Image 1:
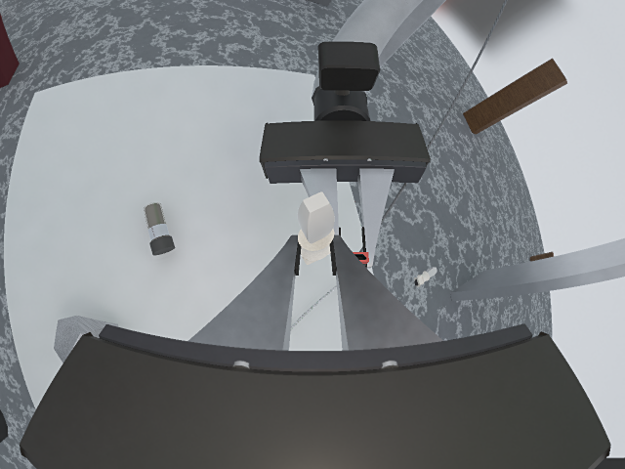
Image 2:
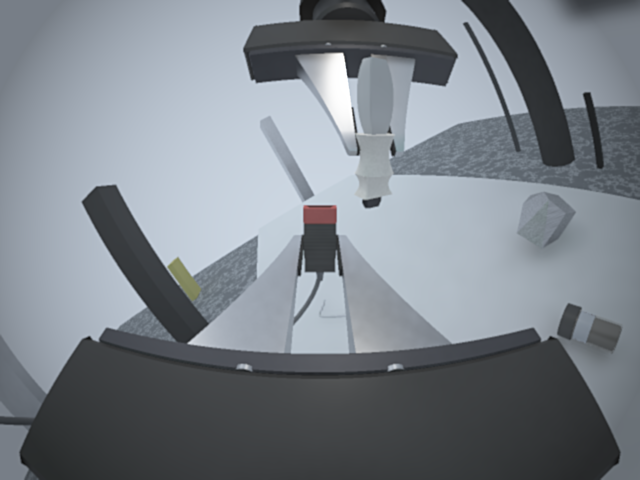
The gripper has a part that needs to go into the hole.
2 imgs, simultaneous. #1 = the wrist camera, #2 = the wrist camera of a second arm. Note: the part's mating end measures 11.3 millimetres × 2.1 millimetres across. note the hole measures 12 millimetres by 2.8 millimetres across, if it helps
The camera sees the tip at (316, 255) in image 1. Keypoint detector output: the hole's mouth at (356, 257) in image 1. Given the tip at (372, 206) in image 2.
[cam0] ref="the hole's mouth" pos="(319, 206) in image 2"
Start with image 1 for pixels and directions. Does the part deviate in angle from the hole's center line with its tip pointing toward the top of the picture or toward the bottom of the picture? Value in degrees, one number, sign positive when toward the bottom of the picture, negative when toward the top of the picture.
+5

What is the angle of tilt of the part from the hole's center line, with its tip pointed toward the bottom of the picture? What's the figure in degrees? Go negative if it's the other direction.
+5
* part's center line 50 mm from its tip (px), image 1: (316, 220)
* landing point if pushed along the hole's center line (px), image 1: (316, 255)

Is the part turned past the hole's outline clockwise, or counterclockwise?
counterclockwise

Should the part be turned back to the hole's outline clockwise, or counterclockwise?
clockwise

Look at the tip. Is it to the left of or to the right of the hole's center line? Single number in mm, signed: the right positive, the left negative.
-24.5

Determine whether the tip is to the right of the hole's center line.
no

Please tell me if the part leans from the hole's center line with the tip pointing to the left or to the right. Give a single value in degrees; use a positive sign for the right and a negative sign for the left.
-2

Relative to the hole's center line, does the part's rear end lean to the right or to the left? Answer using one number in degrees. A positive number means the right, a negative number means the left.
+2
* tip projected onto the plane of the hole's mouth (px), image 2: (372, 207)
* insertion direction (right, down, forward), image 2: [0.00, 0.92, 0.40]
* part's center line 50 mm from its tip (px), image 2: (375, 95)
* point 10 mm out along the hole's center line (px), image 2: (319, 185)
